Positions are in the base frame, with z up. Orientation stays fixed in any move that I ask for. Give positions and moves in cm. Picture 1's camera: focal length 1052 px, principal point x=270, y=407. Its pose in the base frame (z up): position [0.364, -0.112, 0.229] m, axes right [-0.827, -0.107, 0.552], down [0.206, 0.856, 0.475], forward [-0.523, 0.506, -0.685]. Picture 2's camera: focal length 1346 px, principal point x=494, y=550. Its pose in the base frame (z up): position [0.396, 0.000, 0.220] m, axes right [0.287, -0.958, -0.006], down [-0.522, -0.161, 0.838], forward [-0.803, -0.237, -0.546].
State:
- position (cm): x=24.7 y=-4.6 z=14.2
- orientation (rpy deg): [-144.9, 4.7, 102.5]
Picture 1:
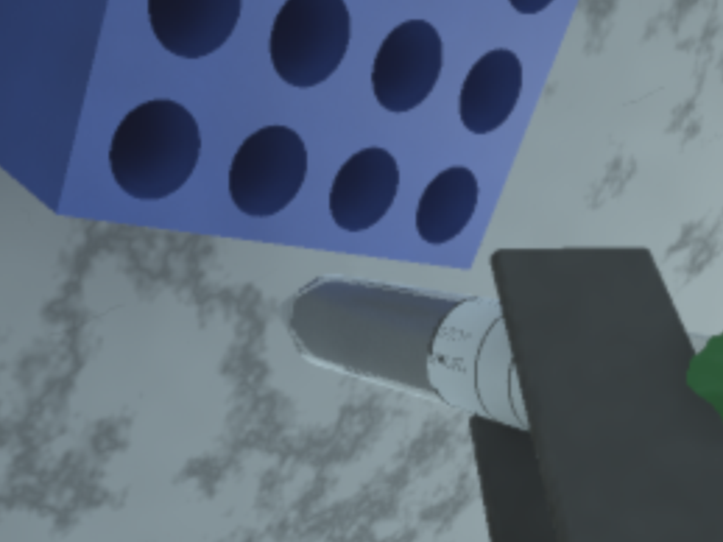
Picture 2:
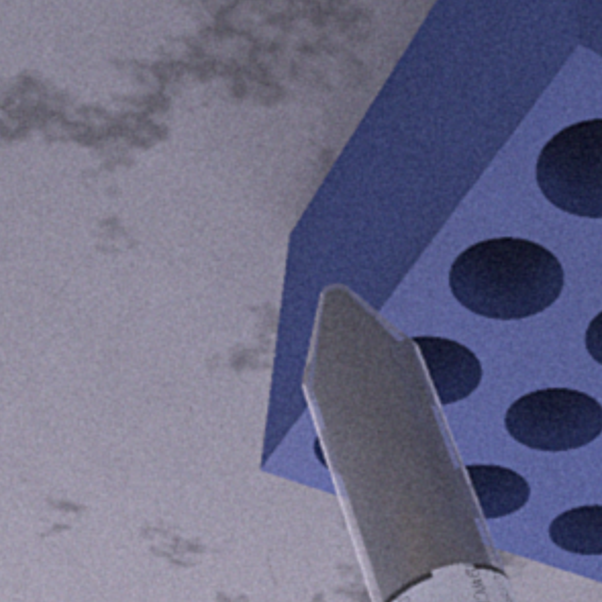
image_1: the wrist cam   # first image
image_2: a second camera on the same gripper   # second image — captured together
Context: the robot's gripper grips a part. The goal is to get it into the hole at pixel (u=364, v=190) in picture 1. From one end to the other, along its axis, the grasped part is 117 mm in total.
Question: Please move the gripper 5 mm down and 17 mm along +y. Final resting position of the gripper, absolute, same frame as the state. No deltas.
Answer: x=24.7 y=-2.9 z=13.7
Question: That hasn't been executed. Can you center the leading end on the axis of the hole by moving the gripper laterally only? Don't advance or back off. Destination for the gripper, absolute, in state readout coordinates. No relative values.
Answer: x=22.4 y=-6.7 z=14.2
